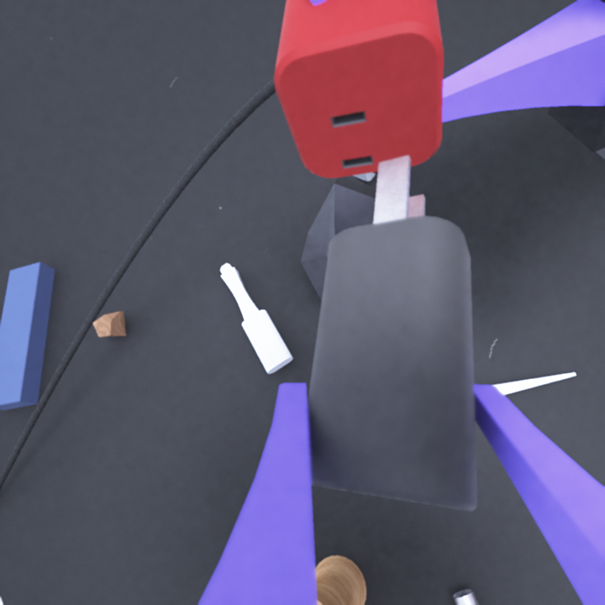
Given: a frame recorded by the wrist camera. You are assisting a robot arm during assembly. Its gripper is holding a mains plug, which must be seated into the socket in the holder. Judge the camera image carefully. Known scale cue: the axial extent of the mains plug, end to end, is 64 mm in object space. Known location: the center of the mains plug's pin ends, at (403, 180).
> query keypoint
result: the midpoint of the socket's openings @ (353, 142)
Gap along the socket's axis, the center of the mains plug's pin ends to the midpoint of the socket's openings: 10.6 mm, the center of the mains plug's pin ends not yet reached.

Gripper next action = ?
Tilt the mains plug's rear end 5° right, pivoting on its tip. Roll it 12° clockwise, as seen from its rear end. Move the mains plug 10.9 mm left and 2.3 mm towards the camera. Then guide it straight in.
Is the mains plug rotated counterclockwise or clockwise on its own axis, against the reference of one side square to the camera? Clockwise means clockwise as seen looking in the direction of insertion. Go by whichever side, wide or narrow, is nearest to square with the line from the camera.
Counterclockwise
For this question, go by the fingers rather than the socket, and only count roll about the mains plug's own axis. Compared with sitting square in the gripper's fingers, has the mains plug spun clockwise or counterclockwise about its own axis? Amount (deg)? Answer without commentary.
30° counterclockwise
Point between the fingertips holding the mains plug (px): (385, 391)
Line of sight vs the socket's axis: 42°
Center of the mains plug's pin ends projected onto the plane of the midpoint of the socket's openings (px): (401, 145)
